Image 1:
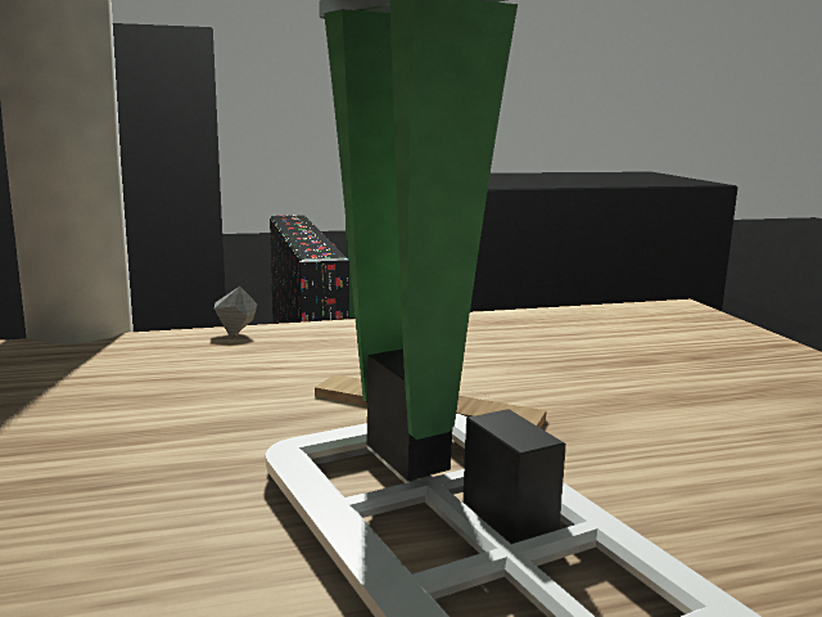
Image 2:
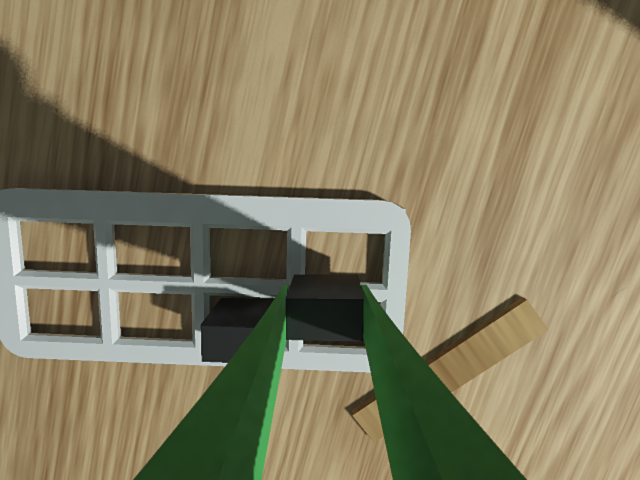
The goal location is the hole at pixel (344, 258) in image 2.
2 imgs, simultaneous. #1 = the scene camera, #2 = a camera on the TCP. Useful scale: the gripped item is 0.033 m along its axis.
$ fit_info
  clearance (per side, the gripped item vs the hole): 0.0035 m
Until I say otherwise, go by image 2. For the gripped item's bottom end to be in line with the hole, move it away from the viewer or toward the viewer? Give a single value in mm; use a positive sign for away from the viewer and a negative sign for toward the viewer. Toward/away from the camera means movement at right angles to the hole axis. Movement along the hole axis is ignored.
-13.2

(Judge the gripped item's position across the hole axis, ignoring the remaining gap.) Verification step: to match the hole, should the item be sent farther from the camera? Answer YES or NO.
NO

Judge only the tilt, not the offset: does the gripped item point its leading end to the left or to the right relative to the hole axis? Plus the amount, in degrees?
Right, 2°

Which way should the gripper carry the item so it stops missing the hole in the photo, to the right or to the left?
It should carry it to the right.

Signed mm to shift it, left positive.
-9.9 mm
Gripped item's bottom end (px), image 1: (407,457)
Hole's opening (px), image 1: (357,462)
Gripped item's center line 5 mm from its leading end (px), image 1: (407,444)
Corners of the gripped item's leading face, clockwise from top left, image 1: (368,445), (406,436), (448,470), (408,481)
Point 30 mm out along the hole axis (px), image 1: (357,377)
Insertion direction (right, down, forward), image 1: [-0.02, 0.96, 0.26]
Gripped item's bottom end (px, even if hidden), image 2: (326,291)
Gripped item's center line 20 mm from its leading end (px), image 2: (325,307)
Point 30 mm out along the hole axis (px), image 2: (349,278)
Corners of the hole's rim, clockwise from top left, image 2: (305,231), (386,234), (383,285), (304,282)
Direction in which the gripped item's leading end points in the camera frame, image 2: [0.05, -0.17, 0.98]
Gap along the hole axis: 2.1 mm
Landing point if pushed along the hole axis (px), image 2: (326,290)
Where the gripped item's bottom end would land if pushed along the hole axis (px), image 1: (407,463)
